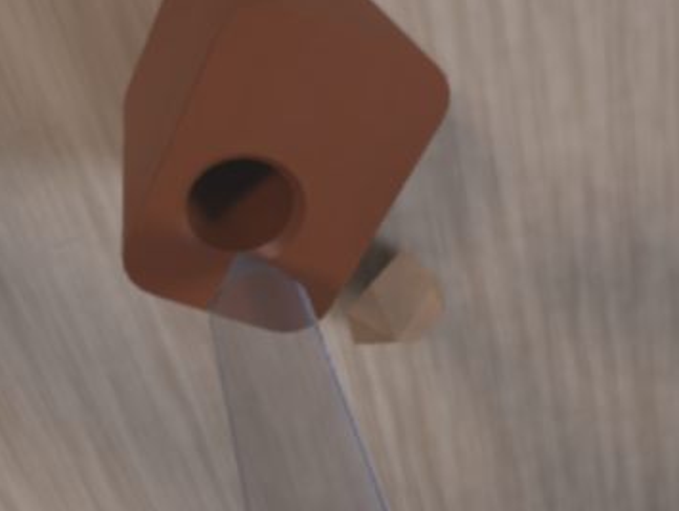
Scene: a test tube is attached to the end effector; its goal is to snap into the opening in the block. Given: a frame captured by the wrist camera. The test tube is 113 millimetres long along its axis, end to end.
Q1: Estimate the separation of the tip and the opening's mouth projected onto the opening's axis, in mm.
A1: 1
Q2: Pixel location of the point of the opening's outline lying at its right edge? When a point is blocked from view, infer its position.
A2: [295, 199]
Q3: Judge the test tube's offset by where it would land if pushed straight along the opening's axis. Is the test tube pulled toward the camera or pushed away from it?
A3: pushed
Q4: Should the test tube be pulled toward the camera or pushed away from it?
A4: pulled
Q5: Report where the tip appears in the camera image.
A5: [244, 261]
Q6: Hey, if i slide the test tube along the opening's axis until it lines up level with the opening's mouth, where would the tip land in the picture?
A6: [243, 257]
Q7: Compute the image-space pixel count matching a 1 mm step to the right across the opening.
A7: 5.9
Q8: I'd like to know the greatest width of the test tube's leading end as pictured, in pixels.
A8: 23
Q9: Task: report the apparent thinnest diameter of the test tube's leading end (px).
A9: 19
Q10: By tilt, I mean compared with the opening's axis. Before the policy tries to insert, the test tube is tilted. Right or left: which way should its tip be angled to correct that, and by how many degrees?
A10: Right, 2 degrees
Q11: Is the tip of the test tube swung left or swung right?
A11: It's swung left.
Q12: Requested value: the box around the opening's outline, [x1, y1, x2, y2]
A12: [186, 162, 295, 257]
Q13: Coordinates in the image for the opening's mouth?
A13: [240, 211]
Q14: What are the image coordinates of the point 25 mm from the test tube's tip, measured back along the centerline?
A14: [271, 357]
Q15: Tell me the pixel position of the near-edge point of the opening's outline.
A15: [229, 164]
